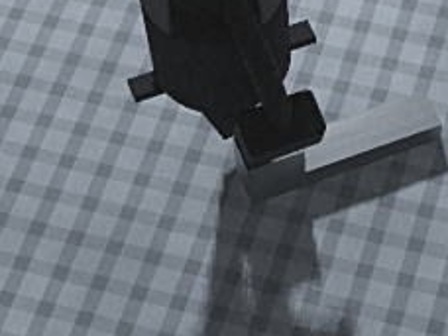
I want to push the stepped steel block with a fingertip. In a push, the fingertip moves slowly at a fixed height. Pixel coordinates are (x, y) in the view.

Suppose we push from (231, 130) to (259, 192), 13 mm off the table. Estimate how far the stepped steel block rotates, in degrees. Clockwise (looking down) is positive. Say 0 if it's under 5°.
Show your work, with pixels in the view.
In the view, it goes mostly down.
The center of mass is at (318, 148).
The push's line passes left of the center of mass.
Pushing down, left of the center of mass, turns it counterclockwise.
Answer: -30
